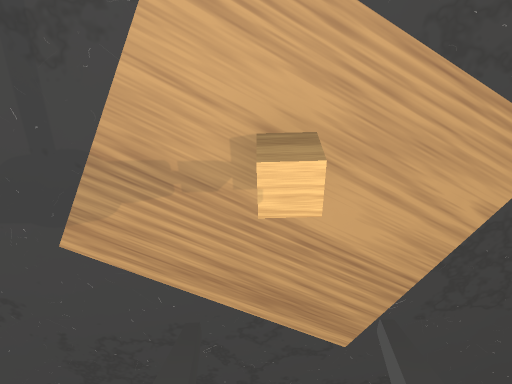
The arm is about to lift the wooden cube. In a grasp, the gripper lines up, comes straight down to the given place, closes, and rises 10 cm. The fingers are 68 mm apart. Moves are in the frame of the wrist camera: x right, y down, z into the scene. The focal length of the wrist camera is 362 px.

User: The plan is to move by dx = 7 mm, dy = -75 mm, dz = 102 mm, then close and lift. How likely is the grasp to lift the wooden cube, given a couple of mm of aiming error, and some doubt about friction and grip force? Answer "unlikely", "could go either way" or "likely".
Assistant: likely

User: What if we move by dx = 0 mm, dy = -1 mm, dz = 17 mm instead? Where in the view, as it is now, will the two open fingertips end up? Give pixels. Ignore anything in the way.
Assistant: (206, 309) and (365, 307)

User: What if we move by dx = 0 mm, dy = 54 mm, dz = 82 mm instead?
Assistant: (221, 366) and (332, 364)
